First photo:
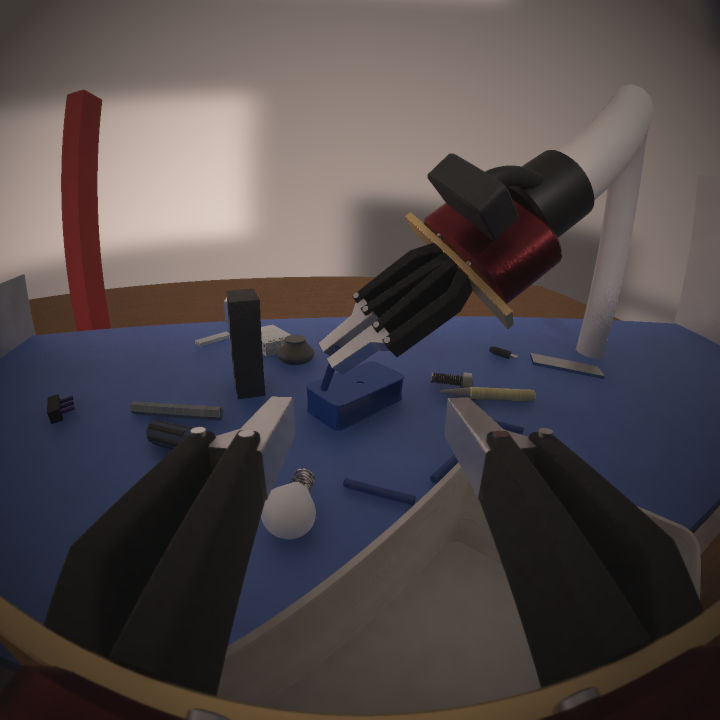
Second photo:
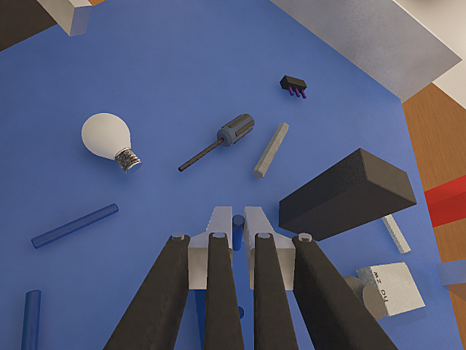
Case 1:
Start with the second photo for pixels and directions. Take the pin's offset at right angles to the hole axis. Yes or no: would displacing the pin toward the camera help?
Yes

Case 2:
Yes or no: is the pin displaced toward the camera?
No

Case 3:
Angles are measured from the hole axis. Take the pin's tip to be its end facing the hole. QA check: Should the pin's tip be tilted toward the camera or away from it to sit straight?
The tip should be tilted 25° toward the camera.

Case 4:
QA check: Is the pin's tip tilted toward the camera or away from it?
The tip is tilted 25° away from the camera.

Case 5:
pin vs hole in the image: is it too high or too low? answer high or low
high

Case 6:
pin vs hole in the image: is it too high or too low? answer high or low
high
